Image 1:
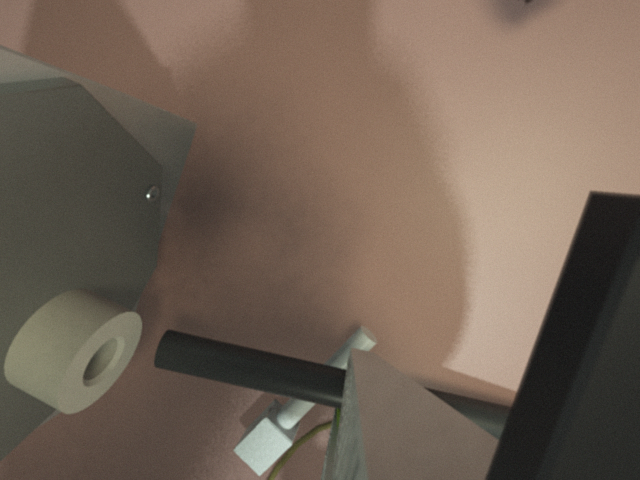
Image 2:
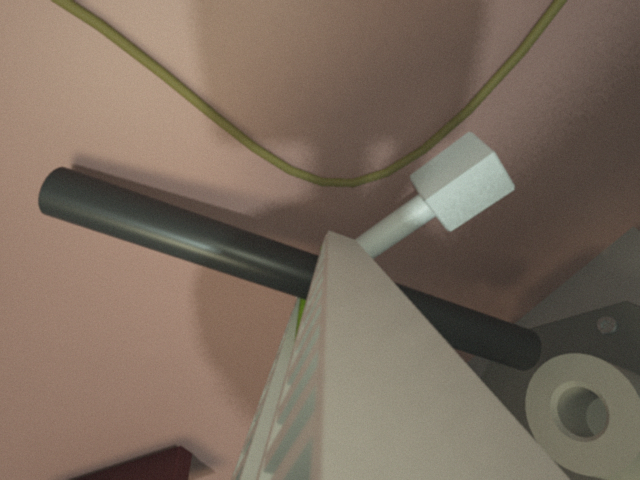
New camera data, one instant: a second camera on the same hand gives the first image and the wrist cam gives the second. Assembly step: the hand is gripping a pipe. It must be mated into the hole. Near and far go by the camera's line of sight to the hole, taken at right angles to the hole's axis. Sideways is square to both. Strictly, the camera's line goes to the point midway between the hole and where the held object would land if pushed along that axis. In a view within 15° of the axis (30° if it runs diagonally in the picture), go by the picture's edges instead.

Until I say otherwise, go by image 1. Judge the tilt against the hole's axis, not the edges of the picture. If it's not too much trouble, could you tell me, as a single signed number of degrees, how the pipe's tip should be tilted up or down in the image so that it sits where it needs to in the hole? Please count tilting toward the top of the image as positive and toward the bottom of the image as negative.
+13°

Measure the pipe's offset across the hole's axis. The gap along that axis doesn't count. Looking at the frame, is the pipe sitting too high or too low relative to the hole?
Too high

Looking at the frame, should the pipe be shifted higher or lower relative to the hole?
Lower

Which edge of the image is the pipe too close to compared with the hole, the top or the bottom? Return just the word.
top

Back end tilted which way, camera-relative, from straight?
Away from the camera.

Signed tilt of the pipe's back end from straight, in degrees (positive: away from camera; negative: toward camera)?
+2°

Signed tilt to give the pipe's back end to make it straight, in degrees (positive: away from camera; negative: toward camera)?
-2°

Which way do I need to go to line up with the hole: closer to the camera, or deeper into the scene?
Closer to the camera.
